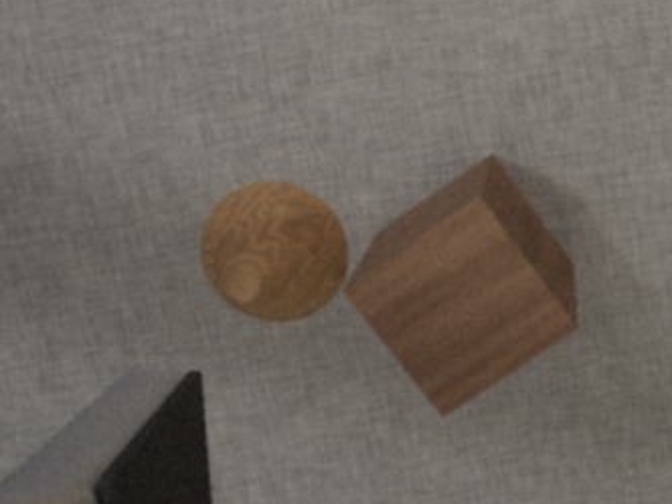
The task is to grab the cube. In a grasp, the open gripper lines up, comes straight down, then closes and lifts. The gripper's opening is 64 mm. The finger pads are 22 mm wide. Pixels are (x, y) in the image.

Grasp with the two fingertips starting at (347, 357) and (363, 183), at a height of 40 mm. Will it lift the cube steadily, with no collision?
No
